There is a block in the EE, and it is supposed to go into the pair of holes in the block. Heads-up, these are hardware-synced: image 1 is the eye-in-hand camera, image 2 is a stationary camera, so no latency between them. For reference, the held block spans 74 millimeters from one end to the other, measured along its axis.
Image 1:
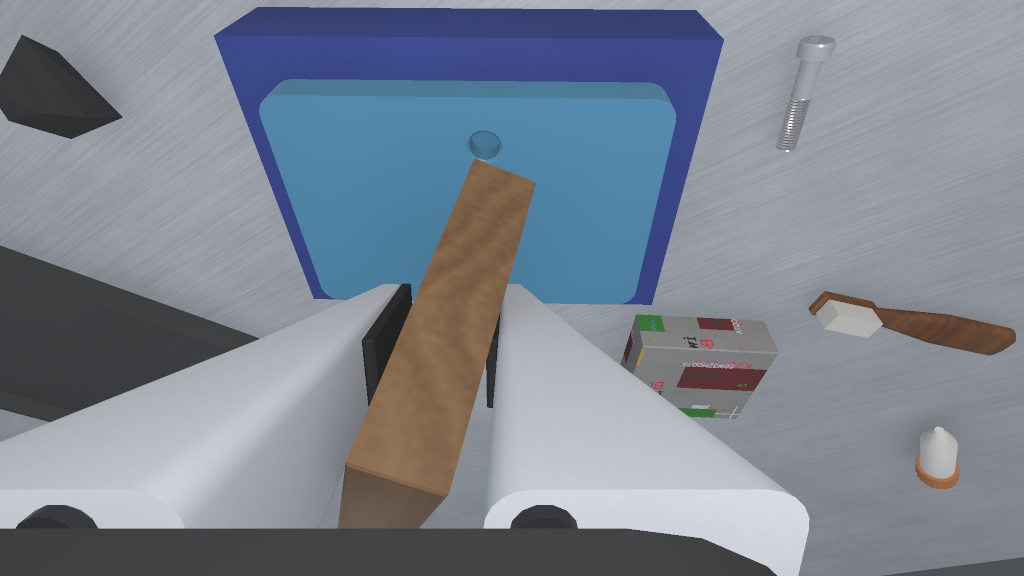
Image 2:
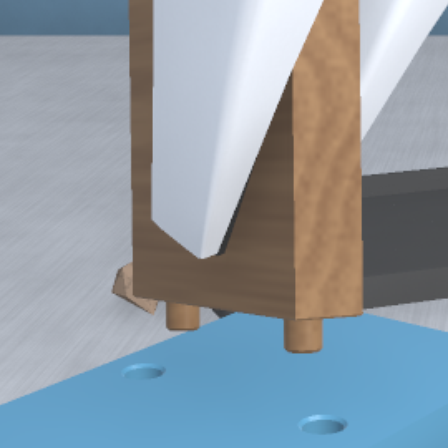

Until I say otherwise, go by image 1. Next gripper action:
Tilt the block's back end 9.4° right and 9.3° towards the camera, pivoting on its leading end. Twist it 18.6° counterclockwise, as seen from its back end. Move the block 2 mm right and 1 mm away from the camera. Then guide it straight in.

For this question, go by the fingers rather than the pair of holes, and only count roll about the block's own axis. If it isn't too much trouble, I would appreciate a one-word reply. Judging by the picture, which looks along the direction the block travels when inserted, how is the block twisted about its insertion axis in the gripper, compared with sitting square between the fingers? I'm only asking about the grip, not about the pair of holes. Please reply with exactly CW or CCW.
CW

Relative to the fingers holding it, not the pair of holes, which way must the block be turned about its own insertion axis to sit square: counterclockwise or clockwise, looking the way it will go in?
Counterclockwise
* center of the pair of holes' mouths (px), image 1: (487, 221)
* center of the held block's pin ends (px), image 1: (477, 241)
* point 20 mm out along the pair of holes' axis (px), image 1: (483, 265)
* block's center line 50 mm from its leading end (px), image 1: (419, 405)
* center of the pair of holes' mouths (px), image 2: (228, 396)
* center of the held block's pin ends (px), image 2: (239, 339)
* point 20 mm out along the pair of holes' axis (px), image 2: (225, 300)
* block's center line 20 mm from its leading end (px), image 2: (237, 238)
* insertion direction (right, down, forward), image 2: [0.02, 0.97, 0.25]
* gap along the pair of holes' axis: 12 mm
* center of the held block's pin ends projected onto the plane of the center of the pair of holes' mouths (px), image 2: (240, 395)
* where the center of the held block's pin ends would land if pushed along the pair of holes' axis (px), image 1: (480, 217)
